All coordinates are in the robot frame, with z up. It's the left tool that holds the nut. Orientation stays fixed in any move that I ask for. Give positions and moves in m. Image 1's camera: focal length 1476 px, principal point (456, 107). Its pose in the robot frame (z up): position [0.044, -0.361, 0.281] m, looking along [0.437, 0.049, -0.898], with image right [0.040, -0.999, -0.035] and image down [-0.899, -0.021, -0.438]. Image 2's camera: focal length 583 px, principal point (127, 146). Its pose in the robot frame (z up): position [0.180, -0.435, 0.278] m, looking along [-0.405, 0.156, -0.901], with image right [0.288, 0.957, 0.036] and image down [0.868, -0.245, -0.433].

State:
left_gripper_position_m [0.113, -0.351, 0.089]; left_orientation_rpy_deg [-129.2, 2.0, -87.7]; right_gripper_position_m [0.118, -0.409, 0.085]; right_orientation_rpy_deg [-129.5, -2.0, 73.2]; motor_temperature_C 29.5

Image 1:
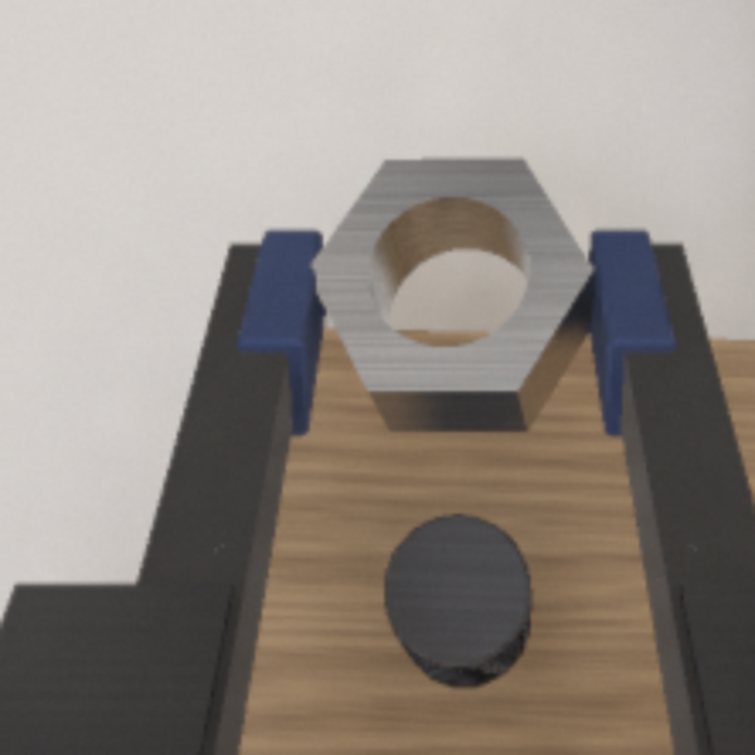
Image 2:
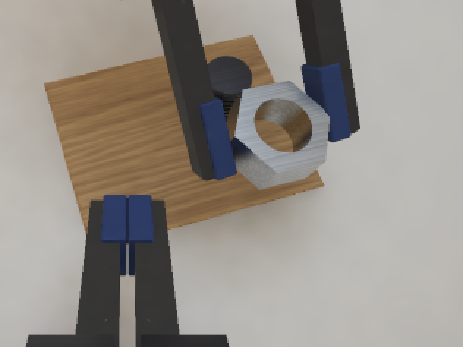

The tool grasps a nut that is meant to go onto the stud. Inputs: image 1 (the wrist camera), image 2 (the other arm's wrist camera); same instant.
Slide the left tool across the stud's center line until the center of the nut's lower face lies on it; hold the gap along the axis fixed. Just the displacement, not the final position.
[-0.035, 0.000, 0.000]
